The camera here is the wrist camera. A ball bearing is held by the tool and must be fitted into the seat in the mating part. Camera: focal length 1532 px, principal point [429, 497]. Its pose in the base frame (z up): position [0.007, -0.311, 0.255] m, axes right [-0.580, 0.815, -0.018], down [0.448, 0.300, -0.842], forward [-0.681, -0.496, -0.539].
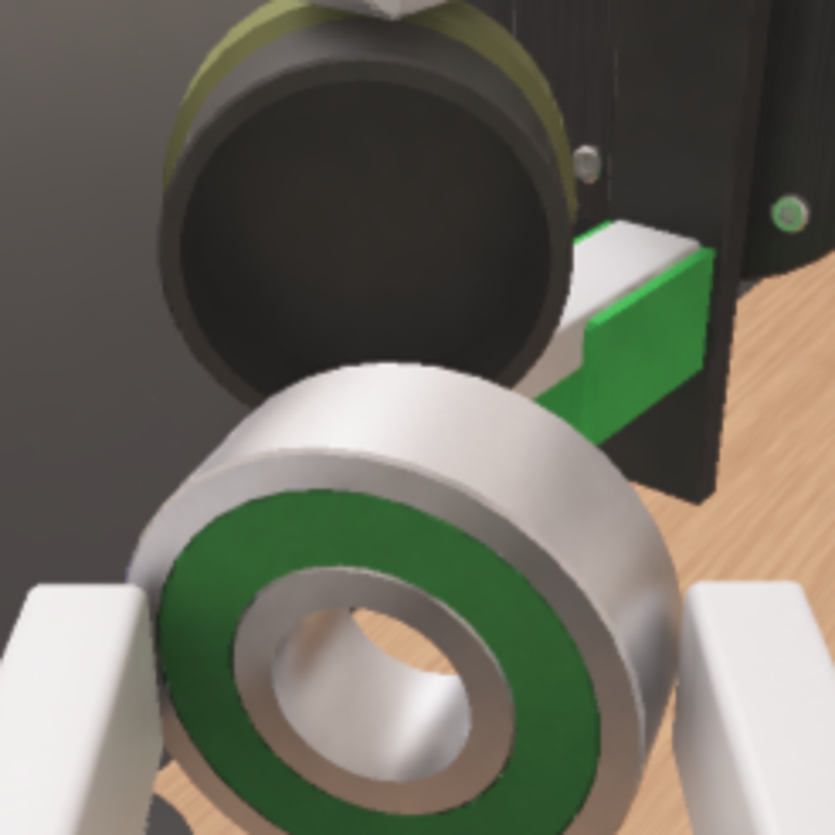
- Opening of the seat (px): [366, 264]
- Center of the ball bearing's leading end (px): [431, 596]
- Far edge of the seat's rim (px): [365, 426]
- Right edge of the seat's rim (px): [550, 268]
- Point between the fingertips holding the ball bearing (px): [417, 656]
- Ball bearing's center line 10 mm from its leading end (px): [378, 682]
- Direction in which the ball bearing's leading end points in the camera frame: [0.33, -0.49, 0.81]
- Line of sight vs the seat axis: 23.2 degrees
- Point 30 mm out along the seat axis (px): [357, 419]
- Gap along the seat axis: 0.049 m
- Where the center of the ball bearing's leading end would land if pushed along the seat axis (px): [425, 296]
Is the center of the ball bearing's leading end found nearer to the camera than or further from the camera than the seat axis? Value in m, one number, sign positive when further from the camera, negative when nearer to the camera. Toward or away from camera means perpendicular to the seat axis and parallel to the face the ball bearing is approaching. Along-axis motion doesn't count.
+0.003
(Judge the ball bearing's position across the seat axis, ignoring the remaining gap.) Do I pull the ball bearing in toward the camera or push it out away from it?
Pull it in toward the camera, 3 mm.
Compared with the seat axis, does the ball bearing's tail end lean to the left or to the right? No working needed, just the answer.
Left
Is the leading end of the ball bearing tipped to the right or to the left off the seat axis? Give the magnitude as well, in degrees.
20.0 degrees right
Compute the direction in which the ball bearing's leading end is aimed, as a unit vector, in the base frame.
[-0.96, -0.28, -0.03]
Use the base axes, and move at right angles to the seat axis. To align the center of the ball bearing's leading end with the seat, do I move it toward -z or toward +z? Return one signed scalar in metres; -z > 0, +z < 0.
-0.003
